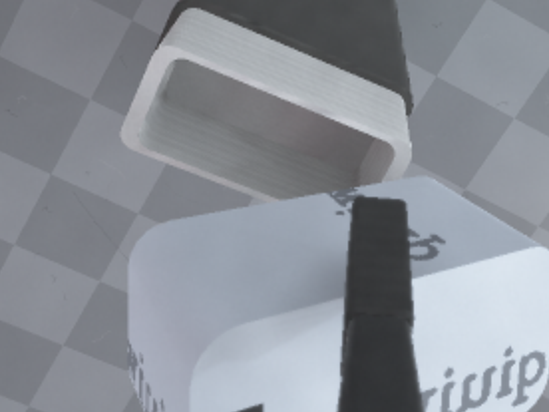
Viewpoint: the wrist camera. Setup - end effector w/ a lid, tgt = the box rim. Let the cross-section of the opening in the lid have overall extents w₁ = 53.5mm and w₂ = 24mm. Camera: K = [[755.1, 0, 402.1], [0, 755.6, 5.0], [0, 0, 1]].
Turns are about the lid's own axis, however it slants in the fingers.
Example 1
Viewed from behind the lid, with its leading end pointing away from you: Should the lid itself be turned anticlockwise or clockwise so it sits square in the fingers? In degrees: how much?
Anticlockwise, 2°
